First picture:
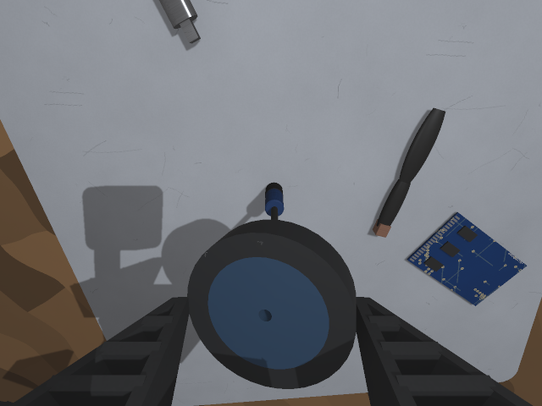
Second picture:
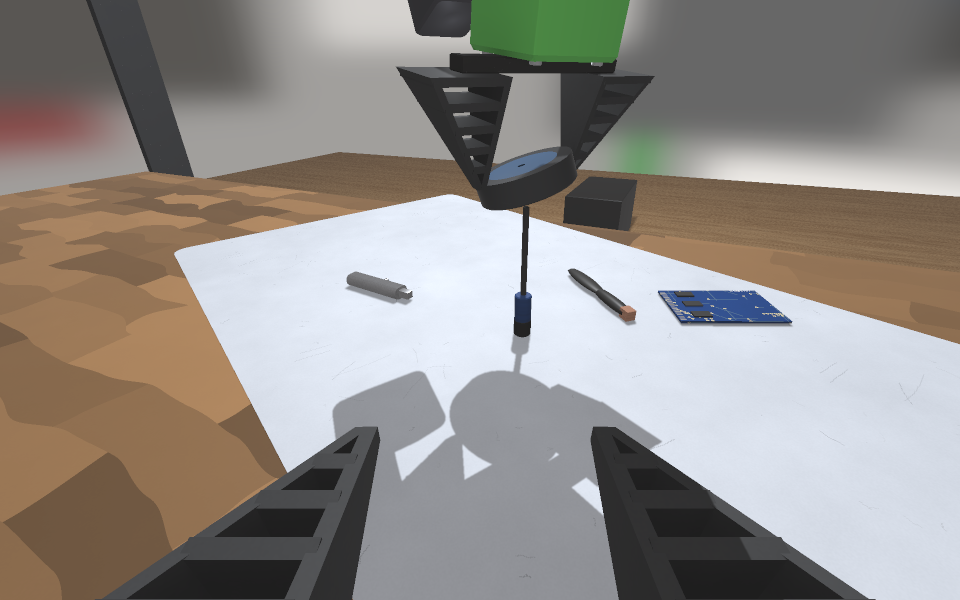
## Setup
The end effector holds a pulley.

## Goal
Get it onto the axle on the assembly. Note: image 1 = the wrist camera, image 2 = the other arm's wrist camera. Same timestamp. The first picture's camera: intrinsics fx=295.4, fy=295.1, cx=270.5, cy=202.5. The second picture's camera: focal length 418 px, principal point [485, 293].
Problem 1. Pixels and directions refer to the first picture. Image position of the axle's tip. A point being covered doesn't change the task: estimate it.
[276, 271]
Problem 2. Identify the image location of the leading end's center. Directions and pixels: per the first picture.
[276, 291]
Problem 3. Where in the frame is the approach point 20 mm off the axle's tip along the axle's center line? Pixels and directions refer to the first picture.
[277, 313]
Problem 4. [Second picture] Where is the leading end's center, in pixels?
[528, 189]
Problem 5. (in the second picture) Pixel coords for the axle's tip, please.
[526, 206]
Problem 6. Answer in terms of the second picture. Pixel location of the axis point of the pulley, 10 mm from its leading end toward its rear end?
[523, 171]
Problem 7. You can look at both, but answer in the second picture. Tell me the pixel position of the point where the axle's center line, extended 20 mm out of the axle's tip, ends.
[527, 167]
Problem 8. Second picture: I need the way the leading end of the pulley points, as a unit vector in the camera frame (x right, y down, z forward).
[0.32, 0.83, 0.45]
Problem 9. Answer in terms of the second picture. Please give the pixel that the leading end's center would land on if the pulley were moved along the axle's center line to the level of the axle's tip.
[528, 207]
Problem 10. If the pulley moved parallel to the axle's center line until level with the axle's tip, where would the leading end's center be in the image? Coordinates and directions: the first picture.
[276, 274]
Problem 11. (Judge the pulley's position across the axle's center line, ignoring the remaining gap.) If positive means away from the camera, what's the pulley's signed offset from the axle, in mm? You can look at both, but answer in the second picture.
-1.1 mm
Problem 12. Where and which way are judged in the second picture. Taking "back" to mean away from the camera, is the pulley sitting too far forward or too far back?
too far forward
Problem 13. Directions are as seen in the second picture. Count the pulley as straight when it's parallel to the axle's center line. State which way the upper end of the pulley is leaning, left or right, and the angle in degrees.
Left, 18 degrees
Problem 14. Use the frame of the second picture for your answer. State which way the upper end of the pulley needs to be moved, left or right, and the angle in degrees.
Right, 18 degrees
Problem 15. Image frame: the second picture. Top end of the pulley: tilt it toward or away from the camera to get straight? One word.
away
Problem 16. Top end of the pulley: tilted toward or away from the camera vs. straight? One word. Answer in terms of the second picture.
toward
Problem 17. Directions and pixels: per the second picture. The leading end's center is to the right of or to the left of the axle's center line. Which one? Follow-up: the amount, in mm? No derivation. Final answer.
0.9 mm right
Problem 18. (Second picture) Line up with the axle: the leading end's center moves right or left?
left
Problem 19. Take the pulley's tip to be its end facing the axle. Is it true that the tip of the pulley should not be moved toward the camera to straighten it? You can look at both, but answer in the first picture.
No
